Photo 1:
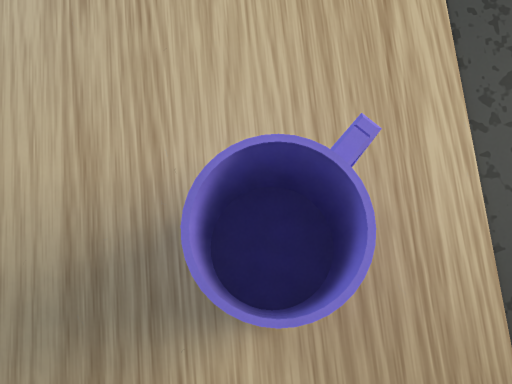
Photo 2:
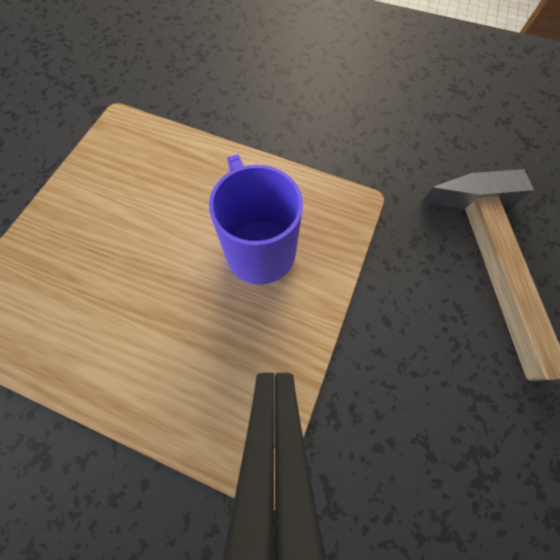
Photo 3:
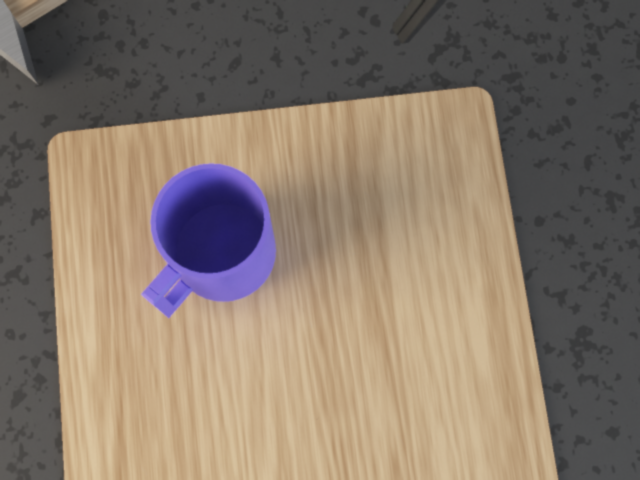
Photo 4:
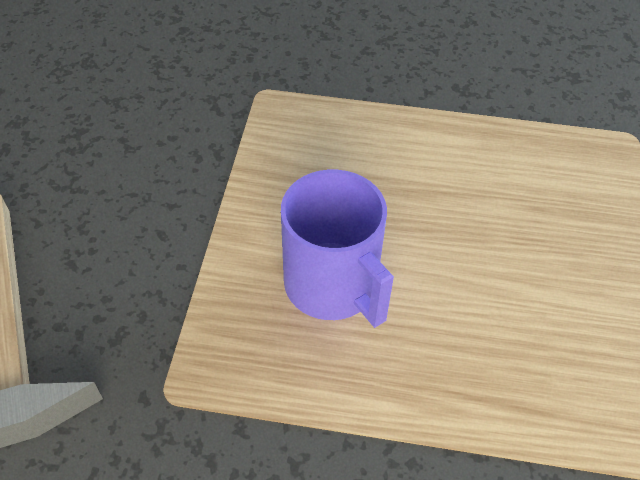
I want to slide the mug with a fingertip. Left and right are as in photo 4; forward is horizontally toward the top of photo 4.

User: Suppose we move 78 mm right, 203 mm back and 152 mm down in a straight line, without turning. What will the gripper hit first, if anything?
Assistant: The mug
